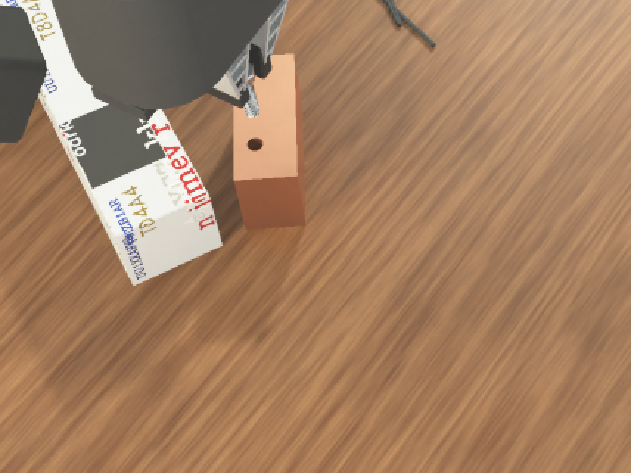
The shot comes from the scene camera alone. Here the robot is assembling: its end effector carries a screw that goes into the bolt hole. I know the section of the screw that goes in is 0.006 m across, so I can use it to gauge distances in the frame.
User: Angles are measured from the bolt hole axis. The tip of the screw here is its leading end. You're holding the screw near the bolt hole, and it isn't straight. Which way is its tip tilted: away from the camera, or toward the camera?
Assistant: away
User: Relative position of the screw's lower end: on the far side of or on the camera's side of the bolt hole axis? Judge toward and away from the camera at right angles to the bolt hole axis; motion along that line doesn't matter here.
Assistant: Camera's side
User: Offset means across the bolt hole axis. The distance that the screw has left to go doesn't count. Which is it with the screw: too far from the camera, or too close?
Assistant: Too close to the camera, 2.7 mm.
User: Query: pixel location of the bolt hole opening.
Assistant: [255, 144]
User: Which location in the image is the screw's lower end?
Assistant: [252, 111]
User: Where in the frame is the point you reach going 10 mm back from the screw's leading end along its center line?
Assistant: [249, 100]
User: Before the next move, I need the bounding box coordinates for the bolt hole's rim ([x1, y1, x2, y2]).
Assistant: [247, 137, 263, 150]
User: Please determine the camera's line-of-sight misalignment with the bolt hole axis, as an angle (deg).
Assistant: 36
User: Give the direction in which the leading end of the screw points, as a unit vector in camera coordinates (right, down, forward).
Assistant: [0.02, 0.39, 0.92]
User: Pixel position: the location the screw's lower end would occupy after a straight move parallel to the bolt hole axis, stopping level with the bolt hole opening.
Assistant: [260, 148]
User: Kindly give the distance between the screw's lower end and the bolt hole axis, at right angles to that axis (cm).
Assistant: 0.32
